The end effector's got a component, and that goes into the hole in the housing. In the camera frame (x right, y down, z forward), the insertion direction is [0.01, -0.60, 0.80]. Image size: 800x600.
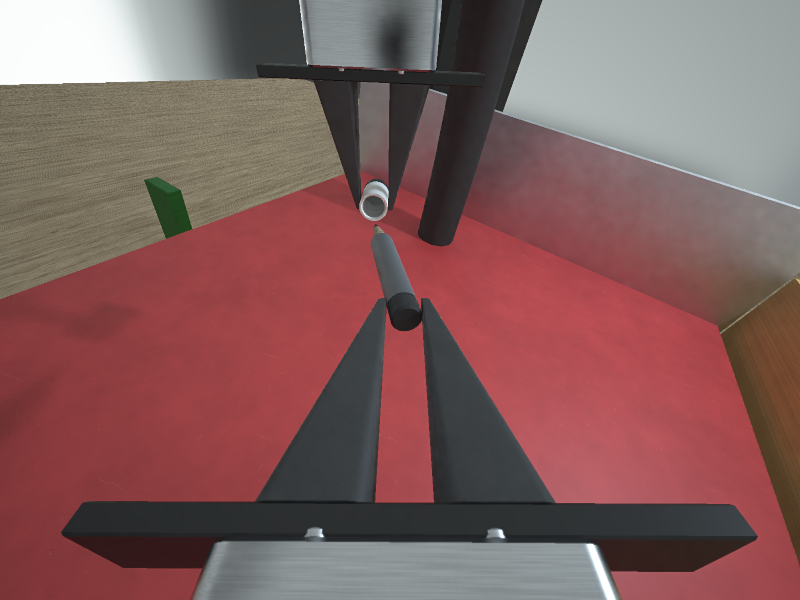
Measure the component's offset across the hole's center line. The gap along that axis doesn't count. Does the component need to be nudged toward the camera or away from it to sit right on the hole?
Toward it
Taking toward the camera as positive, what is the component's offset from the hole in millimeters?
-2.6 mm
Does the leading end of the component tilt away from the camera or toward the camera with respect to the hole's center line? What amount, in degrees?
Away, 4°
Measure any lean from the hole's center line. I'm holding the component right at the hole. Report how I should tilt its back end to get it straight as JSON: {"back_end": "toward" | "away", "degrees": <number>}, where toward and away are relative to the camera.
{"back_end": "away", "degrees": 4}
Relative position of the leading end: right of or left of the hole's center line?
Right
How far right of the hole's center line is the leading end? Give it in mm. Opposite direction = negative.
3.7
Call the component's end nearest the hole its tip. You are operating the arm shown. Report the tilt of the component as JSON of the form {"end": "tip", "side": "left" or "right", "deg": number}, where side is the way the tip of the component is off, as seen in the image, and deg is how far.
{"end": "tip", "side": "left", "deg": 10}
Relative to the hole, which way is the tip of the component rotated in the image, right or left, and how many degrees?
Left, 10 degrees
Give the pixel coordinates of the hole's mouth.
(373, 207)
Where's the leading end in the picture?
(375, 224)
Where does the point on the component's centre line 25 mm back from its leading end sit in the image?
(380, 240)
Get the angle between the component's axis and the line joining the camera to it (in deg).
22°
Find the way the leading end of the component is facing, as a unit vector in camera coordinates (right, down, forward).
[-0.19, -0.56, 0.81]
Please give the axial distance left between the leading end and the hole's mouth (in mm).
23.3 mm
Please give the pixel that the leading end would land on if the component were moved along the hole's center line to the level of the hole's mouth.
(377, 211)
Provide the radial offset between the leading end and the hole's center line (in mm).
4.5 mm
